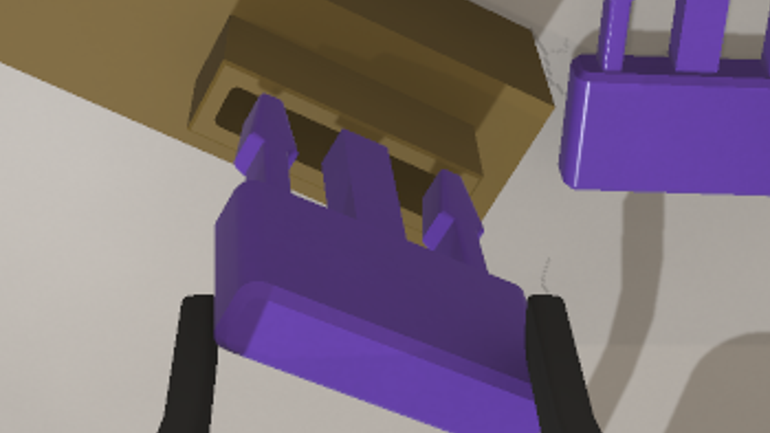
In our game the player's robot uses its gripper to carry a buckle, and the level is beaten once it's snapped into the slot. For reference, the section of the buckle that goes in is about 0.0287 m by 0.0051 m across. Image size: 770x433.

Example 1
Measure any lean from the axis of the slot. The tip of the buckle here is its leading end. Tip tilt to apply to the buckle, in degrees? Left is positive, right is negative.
-4°
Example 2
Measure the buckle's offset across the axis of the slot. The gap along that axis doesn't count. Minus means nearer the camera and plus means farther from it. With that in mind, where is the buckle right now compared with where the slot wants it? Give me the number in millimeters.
-2.5 mm
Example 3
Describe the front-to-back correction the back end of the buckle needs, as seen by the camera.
Leaning toward the camera
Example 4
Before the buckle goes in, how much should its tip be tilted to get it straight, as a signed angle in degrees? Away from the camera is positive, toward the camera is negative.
+2°
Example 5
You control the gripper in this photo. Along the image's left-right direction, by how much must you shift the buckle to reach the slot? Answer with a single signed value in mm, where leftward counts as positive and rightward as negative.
+2.0 mm
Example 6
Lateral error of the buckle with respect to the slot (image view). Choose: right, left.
Right
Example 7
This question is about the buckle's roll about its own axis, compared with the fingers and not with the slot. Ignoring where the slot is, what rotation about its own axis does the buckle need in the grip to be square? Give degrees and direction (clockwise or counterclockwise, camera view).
28° counterclockwise
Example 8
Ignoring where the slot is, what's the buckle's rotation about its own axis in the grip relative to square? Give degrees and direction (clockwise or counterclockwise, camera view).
28° clockwise
